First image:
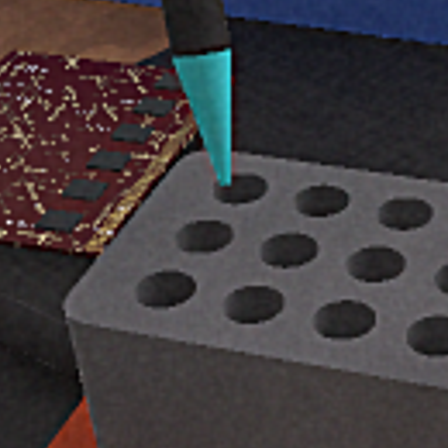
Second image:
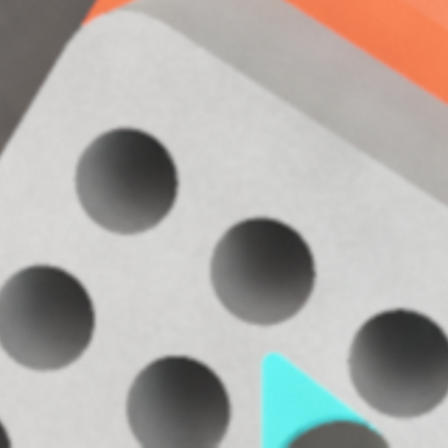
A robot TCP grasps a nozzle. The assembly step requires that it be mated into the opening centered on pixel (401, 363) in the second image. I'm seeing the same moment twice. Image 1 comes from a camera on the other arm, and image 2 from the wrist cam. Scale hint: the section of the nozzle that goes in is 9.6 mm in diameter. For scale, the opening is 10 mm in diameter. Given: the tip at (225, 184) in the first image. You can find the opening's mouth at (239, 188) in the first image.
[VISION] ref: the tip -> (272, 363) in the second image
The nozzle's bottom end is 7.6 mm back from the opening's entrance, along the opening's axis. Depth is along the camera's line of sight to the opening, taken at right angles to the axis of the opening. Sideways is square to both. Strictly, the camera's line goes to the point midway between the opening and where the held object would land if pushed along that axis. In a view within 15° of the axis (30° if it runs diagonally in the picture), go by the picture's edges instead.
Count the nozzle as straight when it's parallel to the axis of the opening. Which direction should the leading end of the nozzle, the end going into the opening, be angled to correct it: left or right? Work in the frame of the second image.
right
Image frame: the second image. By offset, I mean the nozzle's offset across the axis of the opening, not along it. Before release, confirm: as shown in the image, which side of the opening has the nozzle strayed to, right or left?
Left
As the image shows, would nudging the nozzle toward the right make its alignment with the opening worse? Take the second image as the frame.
No
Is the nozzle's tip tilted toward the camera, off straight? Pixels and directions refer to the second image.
No.
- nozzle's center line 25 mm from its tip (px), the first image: (197, 31)
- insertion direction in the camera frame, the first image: [0.02, 0.77, 0.64]
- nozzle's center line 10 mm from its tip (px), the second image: (296, 414)
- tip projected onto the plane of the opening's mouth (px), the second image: (293, 327)
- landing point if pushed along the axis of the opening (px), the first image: (231, 222)
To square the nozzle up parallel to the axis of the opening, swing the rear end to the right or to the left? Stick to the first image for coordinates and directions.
right
